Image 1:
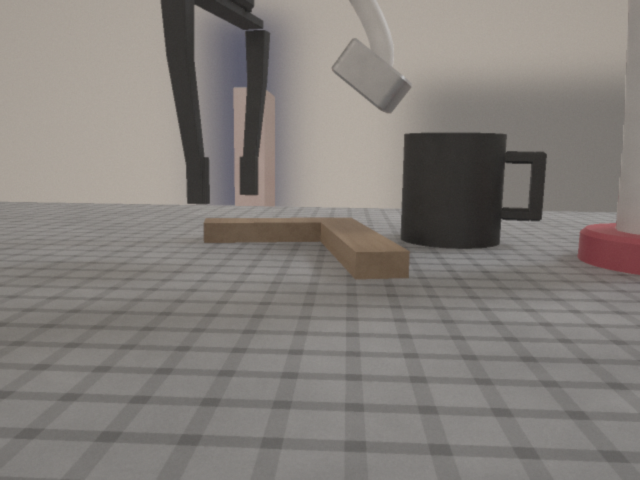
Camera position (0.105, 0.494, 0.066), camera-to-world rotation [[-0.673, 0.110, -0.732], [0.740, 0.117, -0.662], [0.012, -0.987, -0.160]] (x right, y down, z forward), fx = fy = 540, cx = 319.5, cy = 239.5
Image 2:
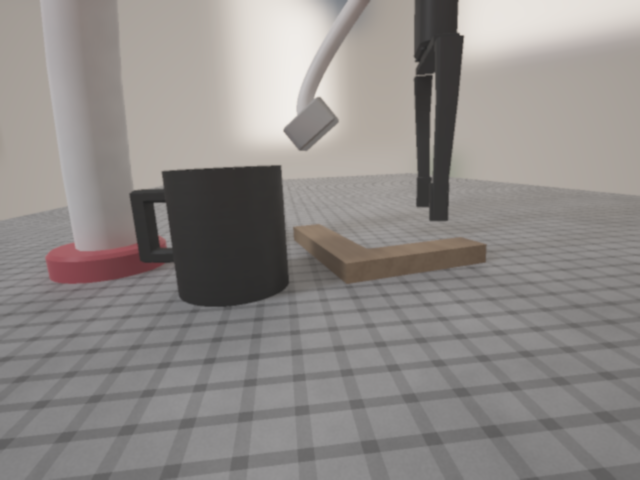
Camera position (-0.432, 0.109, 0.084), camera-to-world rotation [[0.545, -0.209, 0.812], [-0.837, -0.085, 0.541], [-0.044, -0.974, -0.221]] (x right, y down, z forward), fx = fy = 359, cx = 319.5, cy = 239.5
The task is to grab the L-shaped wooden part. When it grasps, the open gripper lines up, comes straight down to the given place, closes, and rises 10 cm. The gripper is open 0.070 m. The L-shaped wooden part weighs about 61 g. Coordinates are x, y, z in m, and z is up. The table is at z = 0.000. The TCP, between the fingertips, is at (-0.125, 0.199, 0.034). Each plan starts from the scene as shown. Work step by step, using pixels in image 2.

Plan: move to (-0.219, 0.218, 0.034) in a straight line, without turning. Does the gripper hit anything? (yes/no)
Path of the gripper's tip: (430, 213) to (360, 232)
Height above the table: 0.034 m to 0.034 m
Nothing is in the way.
Answer: no

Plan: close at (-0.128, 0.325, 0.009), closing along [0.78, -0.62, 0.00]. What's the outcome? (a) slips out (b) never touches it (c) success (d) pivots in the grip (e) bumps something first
Open fingertips: (276, 234) and (340, 228)
Their height above the table: 0.009 m
Way in: clear.
The fingers overlap it by 0.006 m from their tips.
Width at the pads: 0.028 m
Once gripped, the pads press on it head-on.
Weight: about 61 g
Center of mass: (361, 249), 0.092 m horizontally from the middle of where it's gripped
The pads can hold that.
Answer: c

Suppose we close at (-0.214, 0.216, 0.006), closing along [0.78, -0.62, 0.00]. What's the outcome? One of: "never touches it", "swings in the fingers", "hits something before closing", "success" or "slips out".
Open fingertips: (320, 276) and (411, 263)
Their height above the table: 0.006 m
Way in: a finger hits the L-shaped wooden part at (407, 250).
Answer: hits something before closing

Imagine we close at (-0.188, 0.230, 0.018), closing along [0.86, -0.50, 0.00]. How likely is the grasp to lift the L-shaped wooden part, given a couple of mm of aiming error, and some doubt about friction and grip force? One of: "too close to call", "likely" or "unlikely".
Open fingertips: (324, 250) and (400, 237)
Their height above the table: 0.018 m
Way in: clear.
Between the pads: nothing. They close 0.003 m short of it.
Answer: unlikely

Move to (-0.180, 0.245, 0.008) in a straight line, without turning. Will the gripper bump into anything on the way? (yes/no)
Path of the gripper's tip: (430, 213) to (353, 251)
Height above the table: 0.034 m to 0.008 m
After 0.057 m, a finger hits the L-shaped wooden part at (382, 252).
Answer: yes
